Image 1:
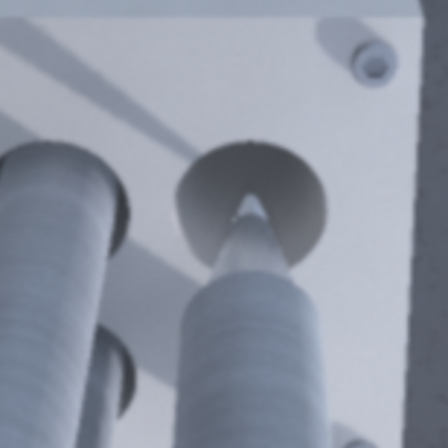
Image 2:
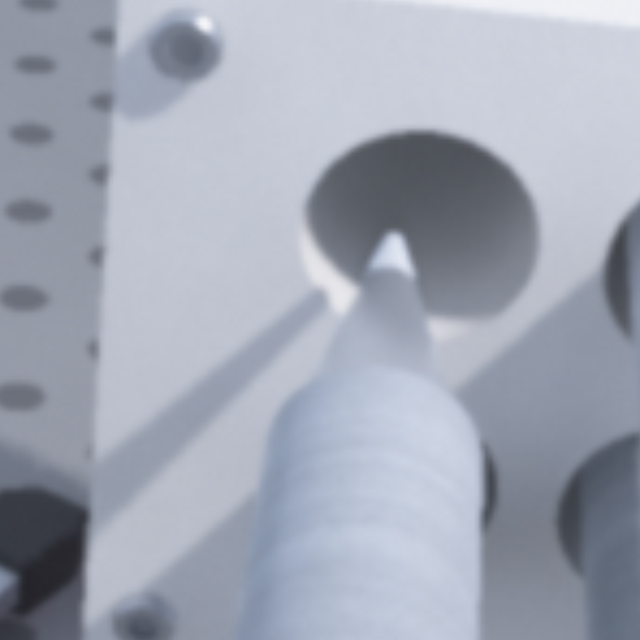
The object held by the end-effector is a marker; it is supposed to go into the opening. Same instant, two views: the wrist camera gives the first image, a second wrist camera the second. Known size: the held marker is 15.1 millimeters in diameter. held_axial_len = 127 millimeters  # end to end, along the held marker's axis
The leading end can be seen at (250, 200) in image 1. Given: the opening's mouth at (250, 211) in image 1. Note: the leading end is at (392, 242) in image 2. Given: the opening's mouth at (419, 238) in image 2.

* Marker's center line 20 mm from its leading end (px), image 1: (251, 280)
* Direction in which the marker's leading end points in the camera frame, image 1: [-0.01, -0.46, 0.89]
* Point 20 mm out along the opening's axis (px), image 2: (410, 369)
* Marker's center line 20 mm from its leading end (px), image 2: (380, 373)
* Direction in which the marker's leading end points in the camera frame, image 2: [0.10, -0.54, 0.84]
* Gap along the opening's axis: 1.3 mm
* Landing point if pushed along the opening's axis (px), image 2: (393, 234)
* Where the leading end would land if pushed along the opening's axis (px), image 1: (250, 195)
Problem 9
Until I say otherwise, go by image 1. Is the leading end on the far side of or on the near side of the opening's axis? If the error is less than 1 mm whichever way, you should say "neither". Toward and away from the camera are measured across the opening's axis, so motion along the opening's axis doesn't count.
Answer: Near side
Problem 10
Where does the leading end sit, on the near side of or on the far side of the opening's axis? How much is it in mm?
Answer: Near side, 2.1 mm
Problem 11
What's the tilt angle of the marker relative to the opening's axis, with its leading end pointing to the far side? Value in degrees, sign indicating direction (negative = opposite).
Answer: 0.0
